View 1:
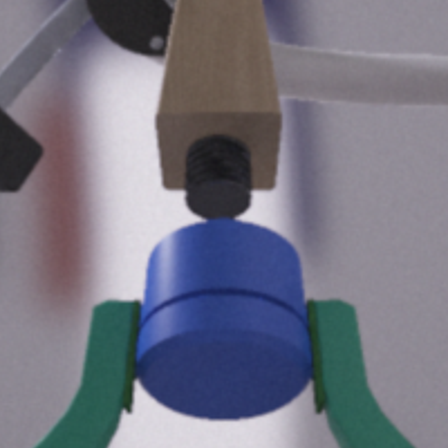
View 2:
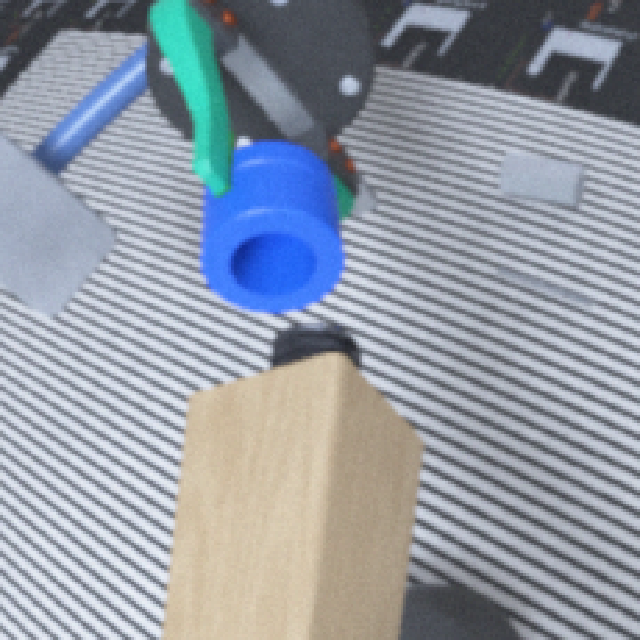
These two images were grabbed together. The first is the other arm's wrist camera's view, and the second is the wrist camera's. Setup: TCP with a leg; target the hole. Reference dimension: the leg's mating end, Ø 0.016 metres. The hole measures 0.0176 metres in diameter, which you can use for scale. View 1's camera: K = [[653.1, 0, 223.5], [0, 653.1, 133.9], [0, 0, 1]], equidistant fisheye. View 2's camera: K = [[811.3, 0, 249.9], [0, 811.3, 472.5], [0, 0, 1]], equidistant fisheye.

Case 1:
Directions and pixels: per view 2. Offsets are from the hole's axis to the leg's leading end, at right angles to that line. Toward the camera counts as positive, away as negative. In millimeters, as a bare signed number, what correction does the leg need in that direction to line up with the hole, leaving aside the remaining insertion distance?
-6

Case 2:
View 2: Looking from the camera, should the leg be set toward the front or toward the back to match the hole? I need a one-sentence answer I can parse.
It should be set toward the back.

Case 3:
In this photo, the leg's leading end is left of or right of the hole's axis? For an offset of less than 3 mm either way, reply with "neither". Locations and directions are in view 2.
right

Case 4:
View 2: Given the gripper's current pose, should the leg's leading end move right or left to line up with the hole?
left

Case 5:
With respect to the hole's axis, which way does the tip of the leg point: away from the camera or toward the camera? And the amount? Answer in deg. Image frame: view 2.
toward, 5°

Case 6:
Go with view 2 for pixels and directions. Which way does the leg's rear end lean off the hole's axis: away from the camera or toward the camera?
away

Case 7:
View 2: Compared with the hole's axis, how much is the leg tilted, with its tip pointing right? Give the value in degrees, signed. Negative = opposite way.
9
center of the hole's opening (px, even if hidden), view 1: (223, 271)
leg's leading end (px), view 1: (218, 203)
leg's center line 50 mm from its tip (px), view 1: (219, 57)
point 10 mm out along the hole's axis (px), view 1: (223, 233)
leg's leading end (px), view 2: (317, 348)
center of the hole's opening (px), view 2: (273, 265)
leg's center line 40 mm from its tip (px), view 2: (290, 568)
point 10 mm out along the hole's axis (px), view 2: (274, 300)
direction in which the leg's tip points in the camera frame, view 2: [0.14, -0.89, 0.44]
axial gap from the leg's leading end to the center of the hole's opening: 28 mm
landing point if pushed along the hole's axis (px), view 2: (308, 241)
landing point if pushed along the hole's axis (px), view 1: (217, 301)

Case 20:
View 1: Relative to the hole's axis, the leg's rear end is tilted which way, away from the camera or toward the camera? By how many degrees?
toward, 10°

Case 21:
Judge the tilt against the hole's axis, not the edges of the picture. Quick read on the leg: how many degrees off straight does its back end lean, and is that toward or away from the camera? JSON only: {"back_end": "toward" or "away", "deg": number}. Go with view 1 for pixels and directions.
{"back_end": "toward", "deg": 10}
